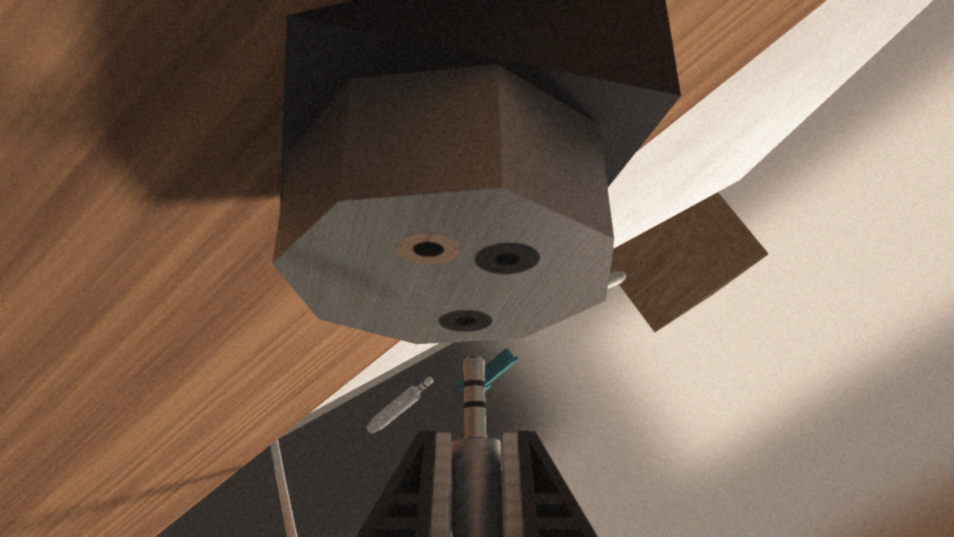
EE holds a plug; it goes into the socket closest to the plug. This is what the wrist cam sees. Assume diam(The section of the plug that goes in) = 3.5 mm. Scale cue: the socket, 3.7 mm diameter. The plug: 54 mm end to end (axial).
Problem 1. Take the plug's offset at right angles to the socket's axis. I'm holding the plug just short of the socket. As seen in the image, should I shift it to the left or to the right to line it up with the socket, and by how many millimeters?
To the left, 1 mm
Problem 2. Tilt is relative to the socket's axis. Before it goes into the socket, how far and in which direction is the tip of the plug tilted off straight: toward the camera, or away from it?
5° toward the camera
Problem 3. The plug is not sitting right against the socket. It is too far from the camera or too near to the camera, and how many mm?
Too far from the camera, by 2 mm.
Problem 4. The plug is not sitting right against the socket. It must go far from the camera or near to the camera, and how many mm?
Near to the camera, by 2 mm.
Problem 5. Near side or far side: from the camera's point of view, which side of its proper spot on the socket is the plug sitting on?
Far side
